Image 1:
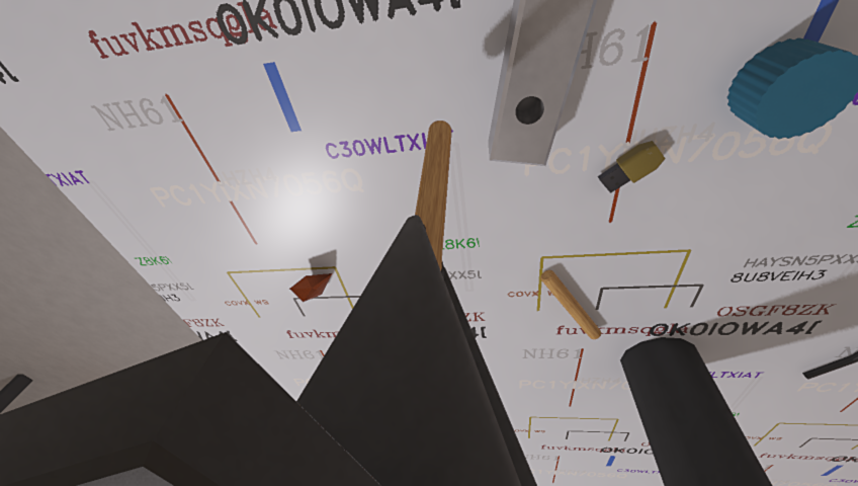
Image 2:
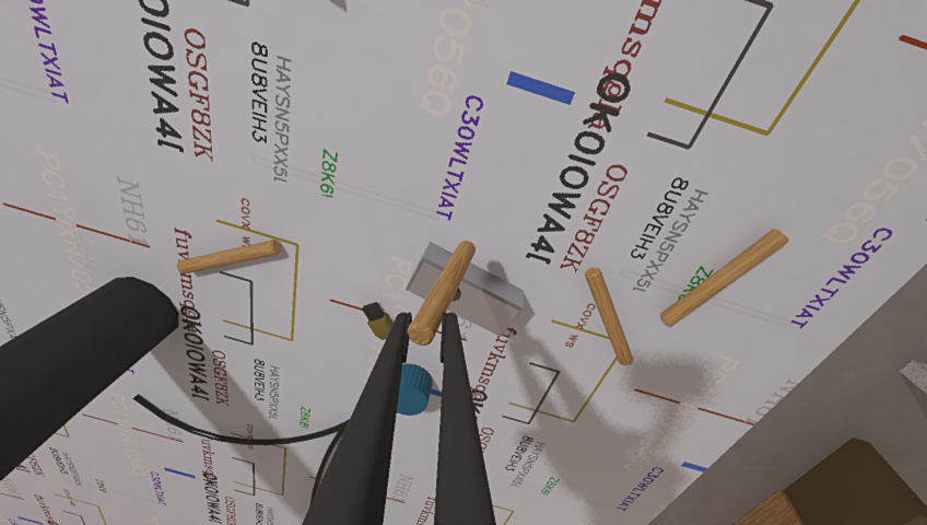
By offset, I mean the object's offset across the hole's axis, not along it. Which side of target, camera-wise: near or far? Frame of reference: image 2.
Near.
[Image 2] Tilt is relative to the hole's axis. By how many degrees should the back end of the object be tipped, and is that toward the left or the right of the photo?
7°, toward the right.
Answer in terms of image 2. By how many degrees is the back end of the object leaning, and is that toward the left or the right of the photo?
7°, toward the left.
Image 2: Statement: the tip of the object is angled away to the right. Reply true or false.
true
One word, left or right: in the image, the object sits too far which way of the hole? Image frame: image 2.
right
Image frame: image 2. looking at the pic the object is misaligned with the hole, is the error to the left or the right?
to the right
